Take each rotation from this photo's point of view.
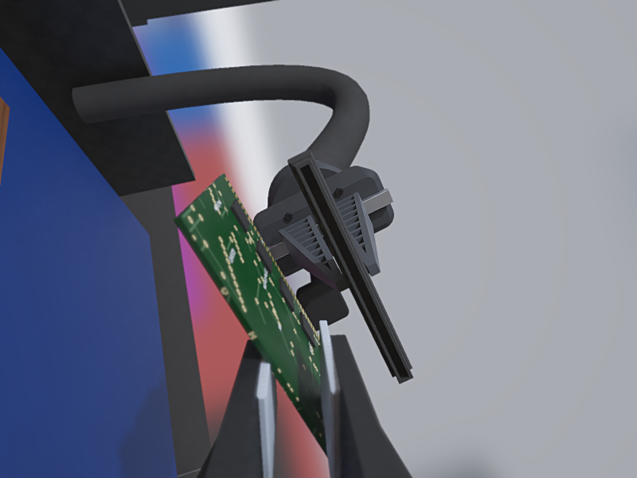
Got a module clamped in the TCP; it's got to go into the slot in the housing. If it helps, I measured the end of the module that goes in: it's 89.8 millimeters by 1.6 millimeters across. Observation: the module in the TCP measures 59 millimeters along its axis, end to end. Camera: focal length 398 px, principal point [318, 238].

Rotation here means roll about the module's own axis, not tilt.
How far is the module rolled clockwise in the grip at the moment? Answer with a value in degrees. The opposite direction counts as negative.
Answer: -26
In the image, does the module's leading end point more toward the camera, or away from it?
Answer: away
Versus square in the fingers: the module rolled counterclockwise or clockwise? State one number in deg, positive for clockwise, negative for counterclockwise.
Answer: -26
